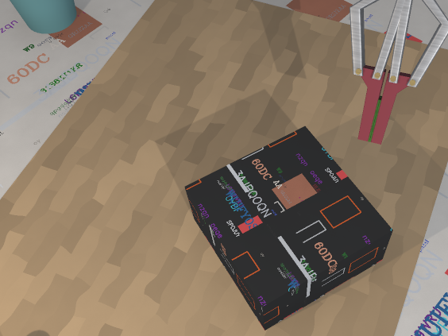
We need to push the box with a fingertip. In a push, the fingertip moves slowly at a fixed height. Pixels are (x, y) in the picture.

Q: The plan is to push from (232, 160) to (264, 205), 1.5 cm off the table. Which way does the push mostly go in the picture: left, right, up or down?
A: down

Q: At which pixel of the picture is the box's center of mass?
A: (285, 224)

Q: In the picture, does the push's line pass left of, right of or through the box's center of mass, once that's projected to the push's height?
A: Through it

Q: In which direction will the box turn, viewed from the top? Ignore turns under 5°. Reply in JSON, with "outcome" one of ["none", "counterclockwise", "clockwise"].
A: {"outcome": "none"}
